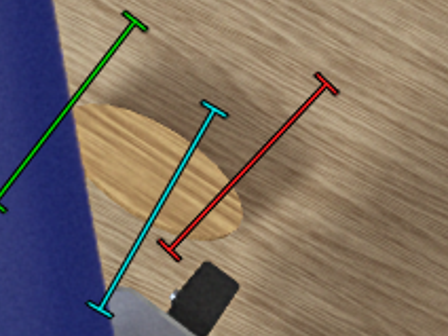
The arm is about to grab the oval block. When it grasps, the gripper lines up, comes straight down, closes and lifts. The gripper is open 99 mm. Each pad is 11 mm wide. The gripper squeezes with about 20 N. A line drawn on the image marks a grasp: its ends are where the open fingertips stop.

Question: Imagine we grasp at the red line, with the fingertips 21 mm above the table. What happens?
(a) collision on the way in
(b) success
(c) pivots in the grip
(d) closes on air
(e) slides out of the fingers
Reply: e
